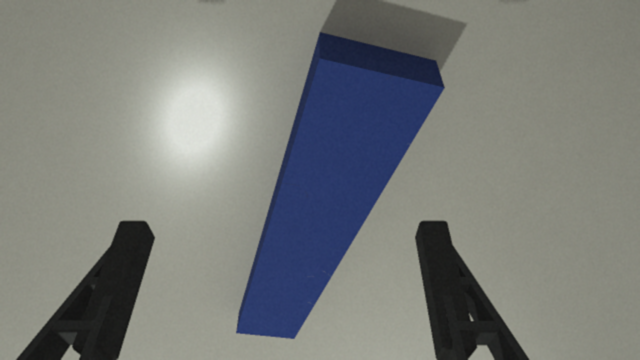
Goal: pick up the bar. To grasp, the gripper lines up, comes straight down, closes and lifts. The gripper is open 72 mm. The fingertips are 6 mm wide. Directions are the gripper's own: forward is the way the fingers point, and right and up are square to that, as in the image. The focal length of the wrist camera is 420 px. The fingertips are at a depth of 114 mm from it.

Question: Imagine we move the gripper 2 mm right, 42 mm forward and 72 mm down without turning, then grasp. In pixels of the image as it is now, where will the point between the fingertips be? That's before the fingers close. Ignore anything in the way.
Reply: (304, 242)

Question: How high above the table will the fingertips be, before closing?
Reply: 7 mm

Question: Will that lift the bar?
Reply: Yes

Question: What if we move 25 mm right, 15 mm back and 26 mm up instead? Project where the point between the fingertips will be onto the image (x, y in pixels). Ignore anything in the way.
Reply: (395, 217)

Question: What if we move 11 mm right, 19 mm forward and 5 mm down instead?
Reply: (324, 188)

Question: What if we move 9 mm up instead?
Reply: (281, 209)

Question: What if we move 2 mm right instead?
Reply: (291, 228)

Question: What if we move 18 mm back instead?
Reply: (279, 292)

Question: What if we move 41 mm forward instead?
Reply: (291, 127)
